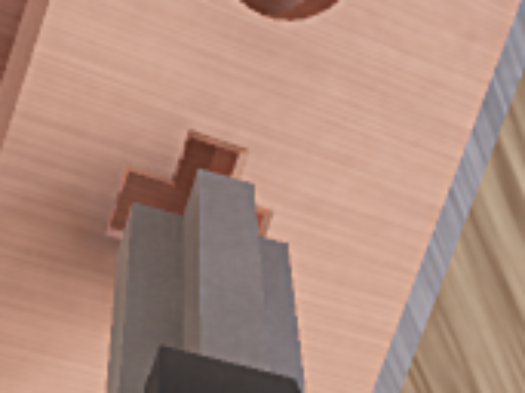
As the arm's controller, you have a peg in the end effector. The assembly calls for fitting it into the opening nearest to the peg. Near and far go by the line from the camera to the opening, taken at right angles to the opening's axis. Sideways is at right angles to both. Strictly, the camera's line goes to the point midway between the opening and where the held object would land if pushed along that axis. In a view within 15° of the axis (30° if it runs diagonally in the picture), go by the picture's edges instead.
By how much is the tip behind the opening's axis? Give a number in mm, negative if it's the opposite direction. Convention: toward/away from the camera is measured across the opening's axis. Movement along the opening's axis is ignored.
-0.7
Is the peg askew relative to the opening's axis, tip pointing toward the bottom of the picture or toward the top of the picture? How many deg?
up, 22.7°
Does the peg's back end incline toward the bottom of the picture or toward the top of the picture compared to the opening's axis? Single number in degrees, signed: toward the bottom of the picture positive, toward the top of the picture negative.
+22.7
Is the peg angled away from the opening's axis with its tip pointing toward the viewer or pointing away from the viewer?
away
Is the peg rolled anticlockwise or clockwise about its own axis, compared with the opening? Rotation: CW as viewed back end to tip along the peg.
anticlockwise
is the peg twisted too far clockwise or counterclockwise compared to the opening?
counterclockwise
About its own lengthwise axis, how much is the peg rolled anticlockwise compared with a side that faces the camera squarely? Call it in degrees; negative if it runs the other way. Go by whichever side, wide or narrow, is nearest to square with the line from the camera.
-17.4
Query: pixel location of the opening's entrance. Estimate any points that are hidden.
(191, 222)
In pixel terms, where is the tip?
(202, 244)
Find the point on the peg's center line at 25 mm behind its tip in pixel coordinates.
(204, 342)
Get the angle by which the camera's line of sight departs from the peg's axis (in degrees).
26.6°
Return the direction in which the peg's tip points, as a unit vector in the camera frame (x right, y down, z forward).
[0.00, -0.53, 0.85]
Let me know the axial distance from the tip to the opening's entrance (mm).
7.1 mm
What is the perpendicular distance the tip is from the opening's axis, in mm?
2.0 mm
